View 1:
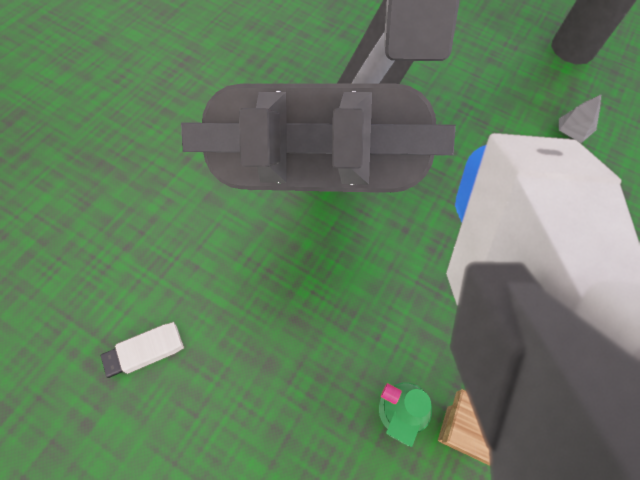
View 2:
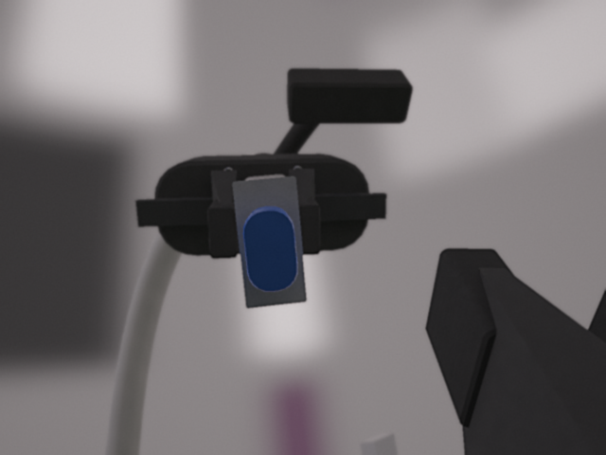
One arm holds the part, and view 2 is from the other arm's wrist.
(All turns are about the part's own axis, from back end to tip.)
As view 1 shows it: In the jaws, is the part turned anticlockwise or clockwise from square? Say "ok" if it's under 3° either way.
clockwise

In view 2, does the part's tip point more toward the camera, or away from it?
toward

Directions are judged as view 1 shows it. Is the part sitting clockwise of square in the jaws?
yes
